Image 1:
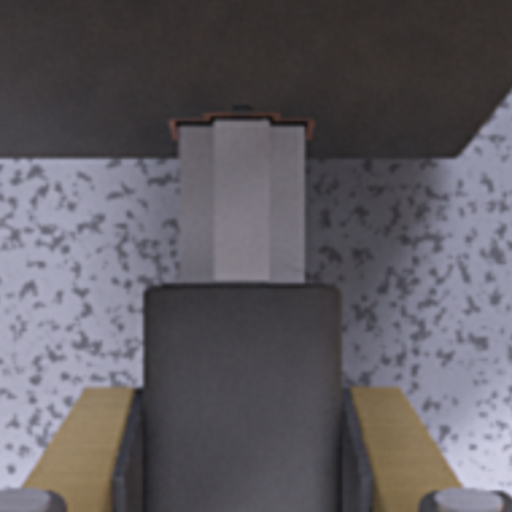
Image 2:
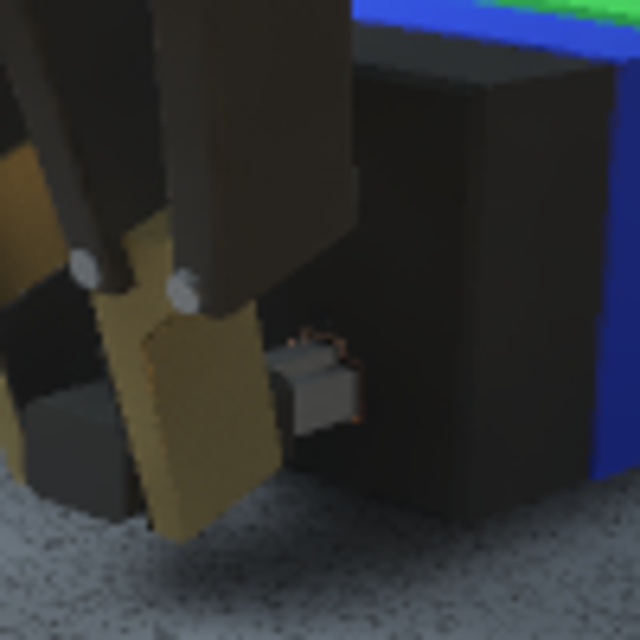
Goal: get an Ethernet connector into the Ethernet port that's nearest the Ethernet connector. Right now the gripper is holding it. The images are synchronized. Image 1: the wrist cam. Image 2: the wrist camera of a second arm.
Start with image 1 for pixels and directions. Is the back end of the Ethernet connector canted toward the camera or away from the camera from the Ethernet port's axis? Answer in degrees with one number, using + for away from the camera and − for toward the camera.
0
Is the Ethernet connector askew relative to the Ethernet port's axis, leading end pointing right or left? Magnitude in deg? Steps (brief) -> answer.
Leading end at [241, 132]
30 mm back along its center line: [242, 447]
If it were straight, that would be at [241, 447]
The difference has a component of 0.8 px right
At about 10.5 px/mm, that's 0.8 / 10.5 = 0.1 mm
Its back end leans asin(0.1 / 30) = 0° that way
Final answer: 0°
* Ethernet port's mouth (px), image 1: [241, 129]
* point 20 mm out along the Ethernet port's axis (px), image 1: [241, 340]
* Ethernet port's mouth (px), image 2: [323, 380]
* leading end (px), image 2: [322, 383]
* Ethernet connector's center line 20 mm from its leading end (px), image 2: [218, 415]
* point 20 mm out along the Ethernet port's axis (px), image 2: [218, 413]
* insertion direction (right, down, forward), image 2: [0.67, -0.30, 0.68]
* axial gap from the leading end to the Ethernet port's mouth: 0.2 mm
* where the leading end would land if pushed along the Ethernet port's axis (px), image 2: [323, 382]
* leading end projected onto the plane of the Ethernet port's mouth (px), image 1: [241, 130]
